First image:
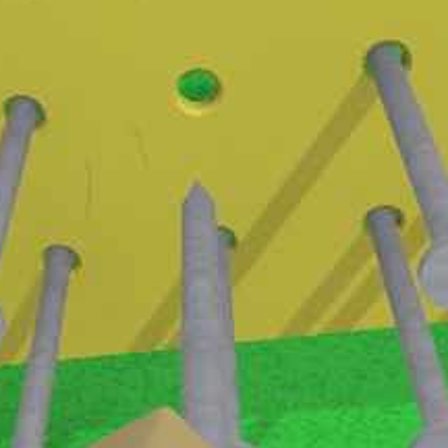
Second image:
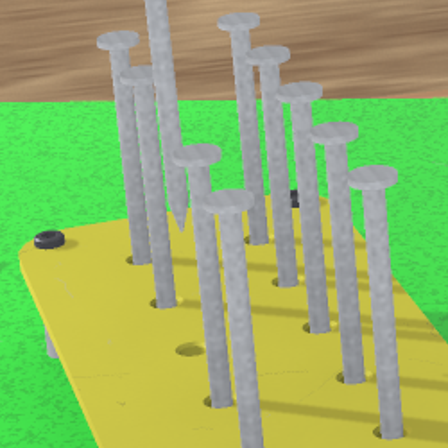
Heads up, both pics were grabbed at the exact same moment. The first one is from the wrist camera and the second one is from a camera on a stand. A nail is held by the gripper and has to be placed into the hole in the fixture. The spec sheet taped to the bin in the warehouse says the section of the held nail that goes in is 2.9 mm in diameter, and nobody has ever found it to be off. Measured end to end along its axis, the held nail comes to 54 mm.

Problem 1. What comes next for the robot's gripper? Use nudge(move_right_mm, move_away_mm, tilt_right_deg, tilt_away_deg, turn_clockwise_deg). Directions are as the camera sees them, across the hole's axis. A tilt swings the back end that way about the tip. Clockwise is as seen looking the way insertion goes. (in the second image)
nudge(-0.2, 0.2, 1, 0, 0)
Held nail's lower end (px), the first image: (197, 182)
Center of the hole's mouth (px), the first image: (197, 92)
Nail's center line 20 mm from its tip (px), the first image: (201, 320)
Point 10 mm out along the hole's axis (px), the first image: (199, 138)
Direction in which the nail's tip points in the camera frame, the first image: [0.06, -0.66, 0.75]
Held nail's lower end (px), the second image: (181, 231)
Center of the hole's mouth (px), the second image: (193, 348)
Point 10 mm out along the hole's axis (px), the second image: (186, 283)
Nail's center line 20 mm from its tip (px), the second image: (166, 95)
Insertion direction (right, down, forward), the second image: [0.09, 0.93, 0.36]
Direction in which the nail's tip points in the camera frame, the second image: [0.10, 0.93, 0.36]
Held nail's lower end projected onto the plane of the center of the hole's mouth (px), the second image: (194, 349)
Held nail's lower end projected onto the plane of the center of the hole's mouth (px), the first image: (195, 94)
